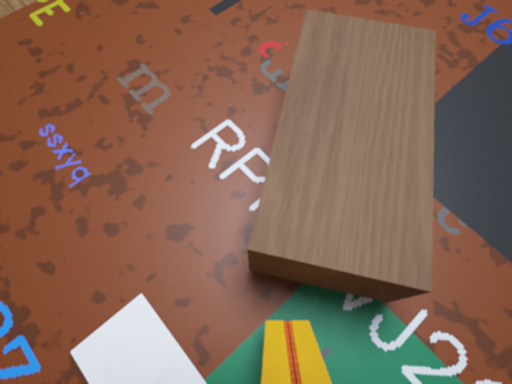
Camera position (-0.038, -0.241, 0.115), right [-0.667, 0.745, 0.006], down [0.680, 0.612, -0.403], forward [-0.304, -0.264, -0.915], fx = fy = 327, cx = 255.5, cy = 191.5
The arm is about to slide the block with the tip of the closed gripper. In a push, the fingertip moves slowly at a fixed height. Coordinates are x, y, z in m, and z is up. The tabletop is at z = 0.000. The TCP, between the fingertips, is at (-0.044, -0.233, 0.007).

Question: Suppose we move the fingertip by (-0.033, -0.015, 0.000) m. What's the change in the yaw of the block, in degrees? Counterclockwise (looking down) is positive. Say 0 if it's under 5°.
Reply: 0

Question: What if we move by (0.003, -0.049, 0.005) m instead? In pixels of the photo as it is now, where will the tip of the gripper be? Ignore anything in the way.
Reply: (166, 236)
